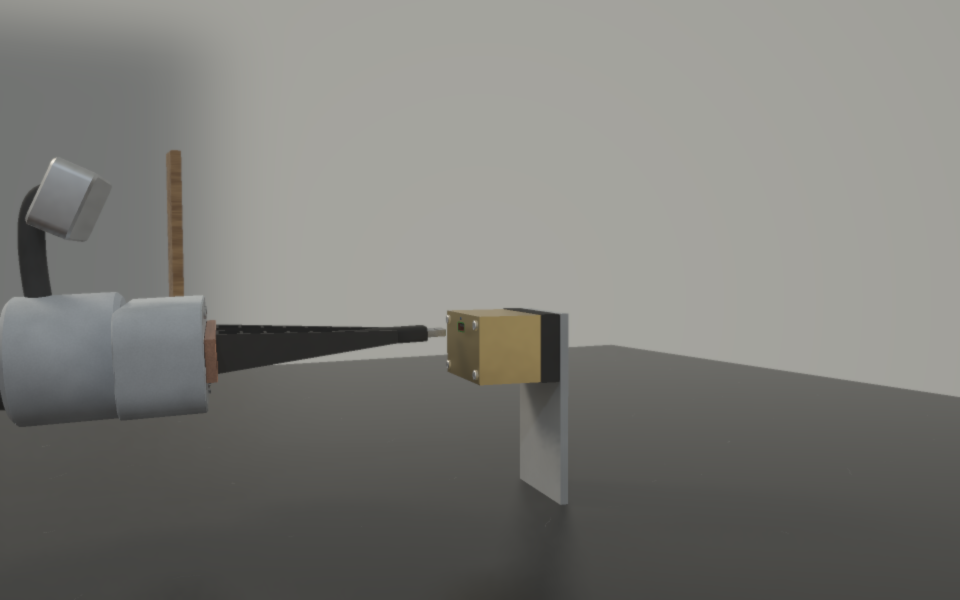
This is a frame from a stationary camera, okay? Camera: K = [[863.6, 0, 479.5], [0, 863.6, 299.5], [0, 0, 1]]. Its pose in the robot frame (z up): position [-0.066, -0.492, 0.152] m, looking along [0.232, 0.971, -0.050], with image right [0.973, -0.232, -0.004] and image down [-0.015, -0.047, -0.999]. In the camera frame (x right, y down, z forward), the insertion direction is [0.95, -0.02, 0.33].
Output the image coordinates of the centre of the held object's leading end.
[443, 331]
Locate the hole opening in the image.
[461, 326]
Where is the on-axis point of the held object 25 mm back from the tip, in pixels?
[405, 334]
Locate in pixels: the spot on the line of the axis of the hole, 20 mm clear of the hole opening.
[430, 327]
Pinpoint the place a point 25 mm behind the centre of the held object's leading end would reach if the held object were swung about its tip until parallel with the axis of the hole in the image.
[405, 332]
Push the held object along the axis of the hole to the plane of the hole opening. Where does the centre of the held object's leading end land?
[456, 331]
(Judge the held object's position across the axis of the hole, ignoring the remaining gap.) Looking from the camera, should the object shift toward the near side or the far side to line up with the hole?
Near side
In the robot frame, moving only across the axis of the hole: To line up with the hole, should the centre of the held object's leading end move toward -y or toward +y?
-y
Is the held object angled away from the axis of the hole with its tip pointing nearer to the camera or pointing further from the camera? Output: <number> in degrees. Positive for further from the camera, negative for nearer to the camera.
-2
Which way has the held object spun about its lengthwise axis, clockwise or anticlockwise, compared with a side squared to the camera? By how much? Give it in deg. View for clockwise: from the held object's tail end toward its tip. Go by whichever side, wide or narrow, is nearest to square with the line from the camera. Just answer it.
clockwise, 7°
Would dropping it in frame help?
No
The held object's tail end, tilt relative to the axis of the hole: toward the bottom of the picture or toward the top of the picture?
down
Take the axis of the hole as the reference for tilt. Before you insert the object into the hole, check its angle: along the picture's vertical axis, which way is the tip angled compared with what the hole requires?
Up
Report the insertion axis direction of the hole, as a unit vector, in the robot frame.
[1.00, 0.10, 0.00]
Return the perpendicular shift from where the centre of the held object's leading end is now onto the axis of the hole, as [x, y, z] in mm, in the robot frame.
[1.0, -9.8, 3.5]
